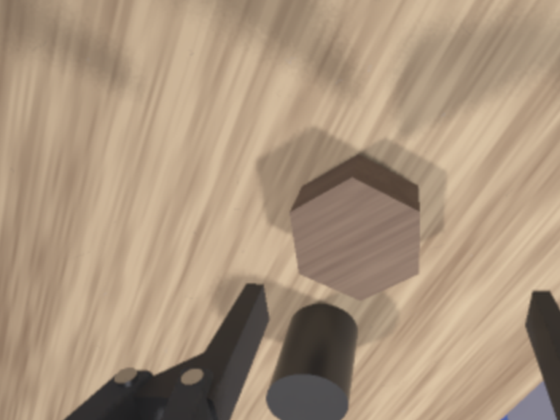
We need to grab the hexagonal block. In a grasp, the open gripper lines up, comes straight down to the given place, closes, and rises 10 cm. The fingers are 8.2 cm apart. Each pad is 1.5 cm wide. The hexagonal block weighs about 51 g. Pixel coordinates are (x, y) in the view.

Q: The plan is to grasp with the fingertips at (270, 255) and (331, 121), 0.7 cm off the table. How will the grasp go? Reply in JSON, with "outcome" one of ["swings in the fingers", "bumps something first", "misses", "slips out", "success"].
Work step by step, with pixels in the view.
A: Way in: clear.
The fingers overlap it by 2.2 cm from their tips.
They meet a corner or a slope.
That's too steep for friction to hold.
Answer: {"outcome": "slips out"}
